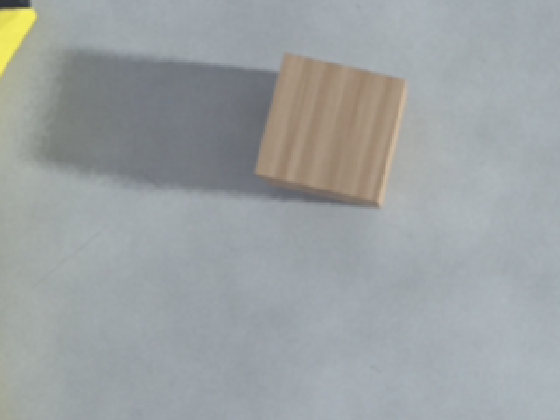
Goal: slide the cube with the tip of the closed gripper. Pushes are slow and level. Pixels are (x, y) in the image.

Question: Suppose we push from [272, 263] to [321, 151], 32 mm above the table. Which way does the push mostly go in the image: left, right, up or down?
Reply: up

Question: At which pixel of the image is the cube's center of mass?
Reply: [334, 133]

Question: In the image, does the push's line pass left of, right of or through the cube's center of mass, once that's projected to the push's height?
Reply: Through it

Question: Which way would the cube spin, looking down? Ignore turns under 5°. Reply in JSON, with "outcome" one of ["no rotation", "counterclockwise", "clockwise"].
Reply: {"outcome": "no rotation"}
